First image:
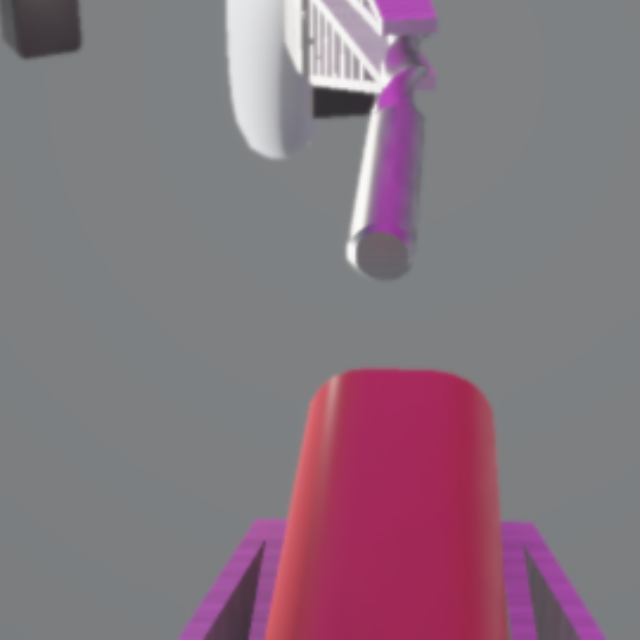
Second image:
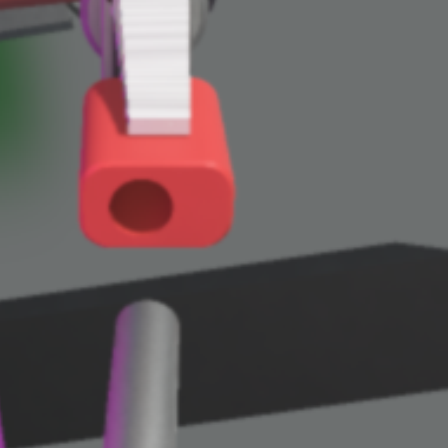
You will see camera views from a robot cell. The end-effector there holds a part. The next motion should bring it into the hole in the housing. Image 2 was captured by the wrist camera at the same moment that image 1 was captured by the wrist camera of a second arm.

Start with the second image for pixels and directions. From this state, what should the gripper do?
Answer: Swing the part's rear end 4° right, pivoting on its leading end. Shift the part 6 mm farther from the camera. Then slide it straight in.
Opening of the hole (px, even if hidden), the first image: (402, 465)
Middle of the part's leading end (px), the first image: (381, 255)
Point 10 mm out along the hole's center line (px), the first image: (404, 421)
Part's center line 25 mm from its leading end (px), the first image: (389, 193)
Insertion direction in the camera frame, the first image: [-0.05, 0.30, -0.95]
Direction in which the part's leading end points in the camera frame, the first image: [-0.06, 0.36, -0.93]
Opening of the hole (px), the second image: (140, 207)
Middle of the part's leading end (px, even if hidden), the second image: (147, 323)
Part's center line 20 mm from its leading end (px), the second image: (143, 383)
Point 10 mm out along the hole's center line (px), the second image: (141, 227)
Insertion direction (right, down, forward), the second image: [0.01, -0.56, 0.83]
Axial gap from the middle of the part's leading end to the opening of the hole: 61 mm
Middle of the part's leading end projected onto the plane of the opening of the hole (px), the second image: (141, 185)
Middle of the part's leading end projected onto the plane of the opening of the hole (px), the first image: (355, 463)
